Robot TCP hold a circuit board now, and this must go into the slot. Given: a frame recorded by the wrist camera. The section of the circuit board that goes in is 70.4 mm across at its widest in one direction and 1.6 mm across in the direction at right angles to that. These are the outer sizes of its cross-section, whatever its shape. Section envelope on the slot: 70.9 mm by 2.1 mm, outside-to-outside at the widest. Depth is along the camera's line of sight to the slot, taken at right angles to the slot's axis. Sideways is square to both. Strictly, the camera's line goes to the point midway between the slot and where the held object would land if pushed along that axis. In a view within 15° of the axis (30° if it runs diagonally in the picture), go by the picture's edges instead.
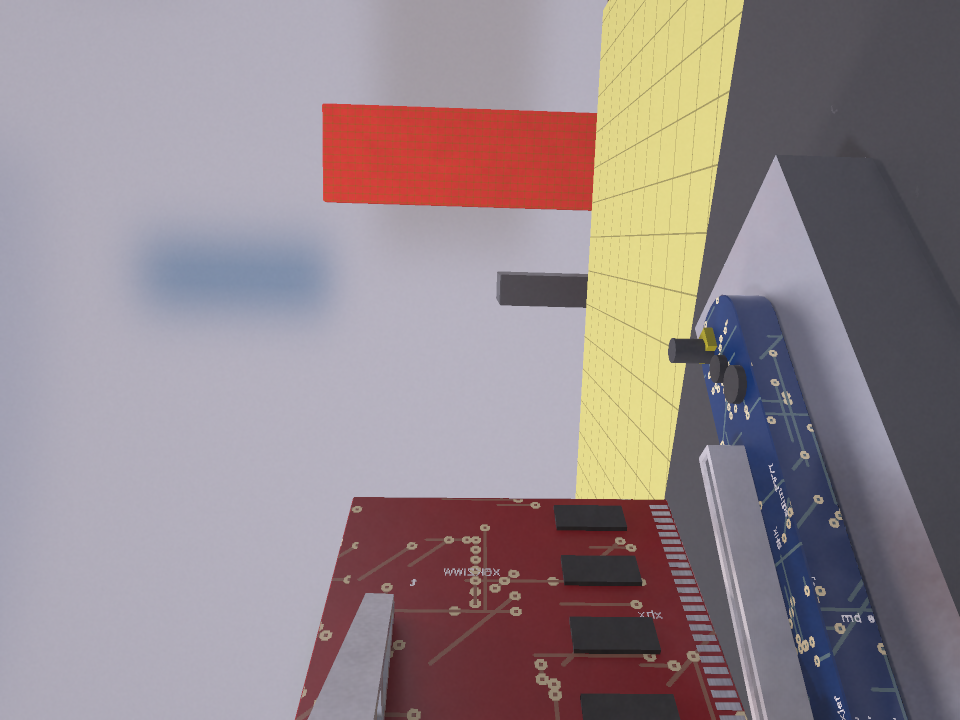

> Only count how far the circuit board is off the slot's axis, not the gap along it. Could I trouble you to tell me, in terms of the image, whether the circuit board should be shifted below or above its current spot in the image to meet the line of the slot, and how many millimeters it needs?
Below, 1.5 mm

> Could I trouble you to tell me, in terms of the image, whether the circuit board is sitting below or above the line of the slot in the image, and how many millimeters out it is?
Above, 1.5 mm

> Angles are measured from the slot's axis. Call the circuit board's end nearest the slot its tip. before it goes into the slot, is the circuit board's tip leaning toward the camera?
yes

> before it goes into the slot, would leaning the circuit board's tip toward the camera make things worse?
yes

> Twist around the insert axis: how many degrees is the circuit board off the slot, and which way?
26°, counterclockwise

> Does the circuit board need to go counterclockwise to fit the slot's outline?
No

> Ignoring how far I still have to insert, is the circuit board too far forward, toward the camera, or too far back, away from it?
It's too far forward.

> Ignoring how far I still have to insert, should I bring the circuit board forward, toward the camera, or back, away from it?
I should bring it back.

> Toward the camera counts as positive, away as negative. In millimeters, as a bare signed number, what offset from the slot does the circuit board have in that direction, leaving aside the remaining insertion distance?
1.8
